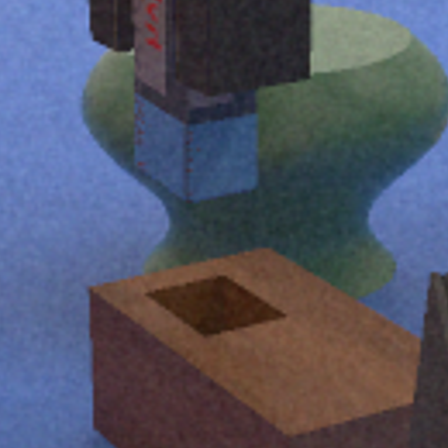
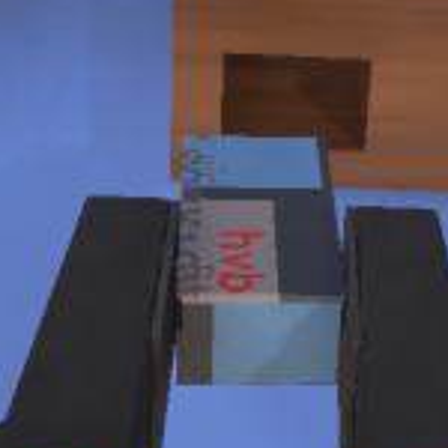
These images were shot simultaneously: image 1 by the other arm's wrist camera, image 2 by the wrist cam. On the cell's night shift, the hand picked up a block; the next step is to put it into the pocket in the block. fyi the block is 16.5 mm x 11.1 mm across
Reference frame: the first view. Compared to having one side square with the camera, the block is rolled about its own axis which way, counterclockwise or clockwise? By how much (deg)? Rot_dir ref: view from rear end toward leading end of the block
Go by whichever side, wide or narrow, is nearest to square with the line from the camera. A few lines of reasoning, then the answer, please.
Across its leading end, its midline runs from [163, 185] to [224, 173]
Square to the camera, that would run from [159, 179] to [228, 179]
So it's rolled about 28° counterclockwise
Answer: 28° counterclockwise
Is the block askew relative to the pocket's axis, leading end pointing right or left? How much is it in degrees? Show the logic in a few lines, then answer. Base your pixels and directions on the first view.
Leading end at [194, 179]
10 mm back along its center line: [194, 113]
If it were straight, that would be at [192, 112]
The difference has a component of 1.8 px right
At about 6.98 px/mm, that's 1.8 / 6.98 = 0.3 mm
Its rear end leans asin(0.3 / 10) = 2° that way, so its leading end points left
Answer: 2° left
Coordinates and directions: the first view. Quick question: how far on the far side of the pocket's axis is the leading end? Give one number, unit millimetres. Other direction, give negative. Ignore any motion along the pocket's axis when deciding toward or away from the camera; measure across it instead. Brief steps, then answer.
The first view: leading end at [194, 179], pocket at [214, 304]
The second view: leading end at [253, 175], pocket at [295, 103]
Let g be the gap along the axis, d the offset away from the first view's camera, and s the offset to the right in the first view
s ≈ -2.5 mm
In the first view it looks 18.1 mm out along the axis: 0.92 g + 0.38 d = 18.1
In the second view it looks -4.9 mm across the axis (right is positive): -0.86 d + 0.51 s = -4.9
Solving: g = 17.9 mm, d = 4.2 mm
Answer: 4.2
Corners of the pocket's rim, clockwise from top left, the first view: [142, 293], [224, 274], [289, 316], [204, 337]
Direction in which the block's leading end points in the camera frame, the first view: [-0.01, 0.96, 0.29]
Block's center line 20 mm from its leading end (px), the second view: [257, 274]
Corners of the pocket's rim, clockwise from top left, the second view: [223, 52], [372, 59], [364, 151], [220, 145]
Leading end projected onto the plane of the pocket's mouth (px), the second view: [257, 103]
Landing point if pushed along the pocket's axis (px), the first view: [197, 294]
